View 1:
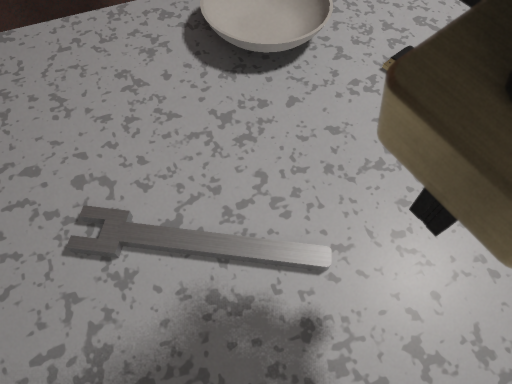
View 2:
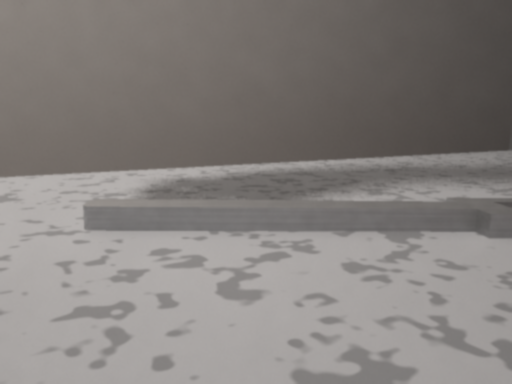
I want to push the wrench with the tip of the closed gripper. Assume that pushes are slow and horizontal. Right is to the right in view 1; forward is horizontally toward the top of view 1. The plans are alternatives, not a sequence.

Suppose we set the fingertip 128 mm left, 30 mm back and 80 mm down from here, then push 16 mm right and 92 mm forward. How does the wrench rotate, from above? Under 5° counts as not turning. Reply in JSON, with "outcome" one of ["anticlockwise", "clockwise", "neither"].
{"outcome": "anticlockwise"}

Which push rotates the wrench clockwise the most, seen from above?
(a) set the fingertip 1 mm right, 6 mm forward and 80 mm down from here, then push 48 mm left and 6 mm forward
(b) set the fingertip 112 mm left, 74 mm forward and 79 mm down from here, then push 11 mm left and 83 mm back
(b)

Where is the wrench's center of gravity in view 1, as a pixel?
[189, 242]
